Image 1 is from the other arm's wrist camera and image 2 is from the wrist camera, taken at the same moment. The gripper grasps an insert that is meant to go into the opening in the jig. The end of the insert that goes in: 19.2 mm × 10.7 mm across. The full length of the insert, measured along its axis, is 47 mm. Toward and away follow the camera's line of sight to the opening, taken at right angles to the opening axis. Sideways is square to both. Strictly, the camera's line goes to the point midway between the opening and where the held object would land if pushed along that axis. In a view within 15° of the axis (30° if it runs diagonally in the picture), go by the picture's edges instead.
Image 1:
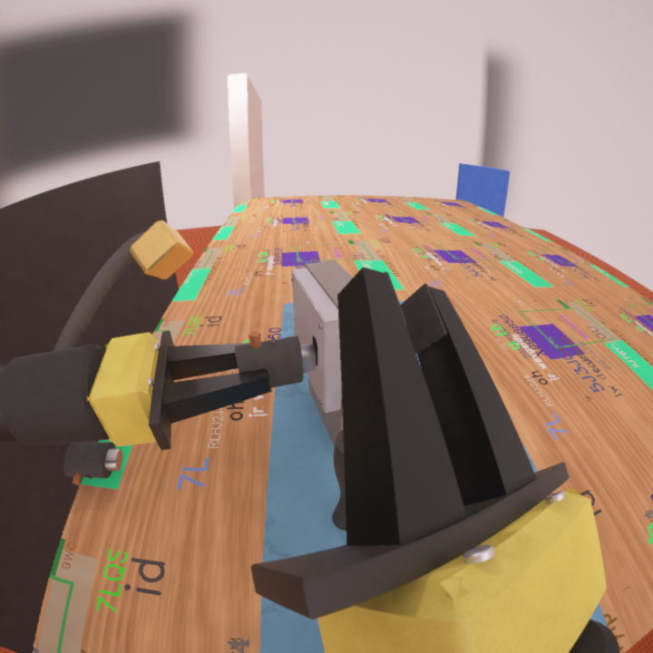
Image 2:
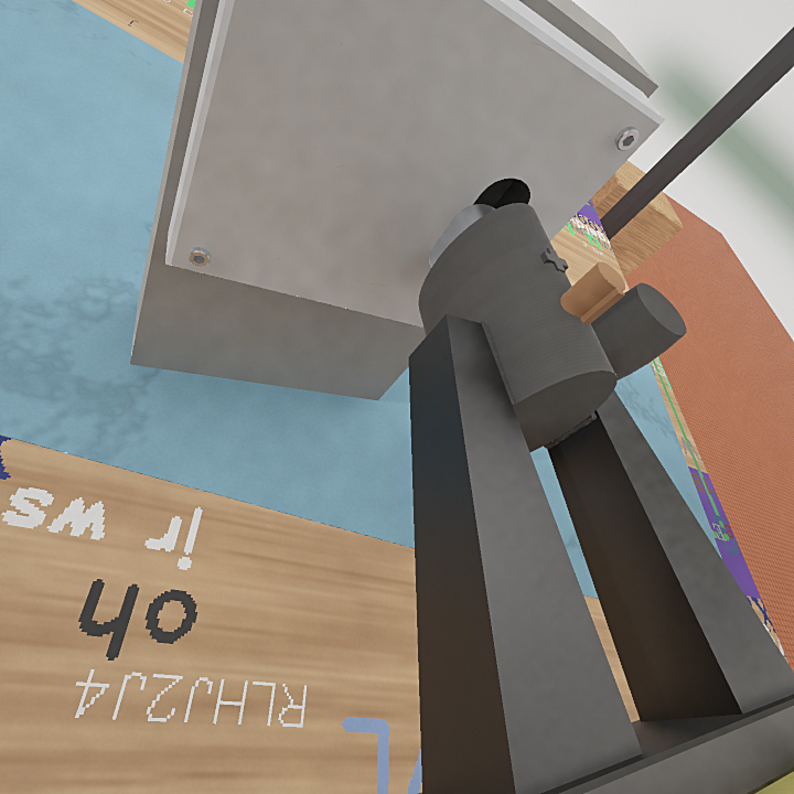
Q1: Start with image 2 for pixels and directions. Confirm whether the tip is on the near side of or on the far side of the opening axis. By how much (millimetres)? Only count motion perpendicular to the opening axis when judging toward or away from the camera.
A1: 2 mm to the far side

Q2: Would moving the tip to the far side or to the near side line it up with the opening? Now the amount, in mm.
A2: 2 mm to the near side

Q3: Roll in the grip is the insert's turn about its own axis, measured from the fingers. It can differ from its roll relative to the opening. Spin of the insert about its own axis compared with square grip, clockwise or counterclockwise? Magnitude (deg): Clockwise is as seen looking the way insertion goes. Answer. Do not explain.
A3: 0 deg
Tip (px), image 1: (313,356)
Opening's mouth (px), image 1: (315,351)
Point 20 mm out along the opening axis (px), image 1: (282,356)
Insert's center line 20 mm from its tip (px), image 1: (282,362)
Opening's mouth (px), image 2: (489,219)
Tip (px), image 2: (462,238)
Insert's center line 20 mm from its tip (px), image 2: (487,307)
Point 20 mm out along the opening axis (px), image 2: (518,288)
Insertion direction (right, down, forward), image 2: [-0.17, -0.84, 0.51]
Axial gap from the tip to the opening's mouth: 0 mm
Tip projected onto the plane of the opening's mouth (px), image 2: (462,238)
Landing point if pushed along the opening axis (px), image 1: (314,356)
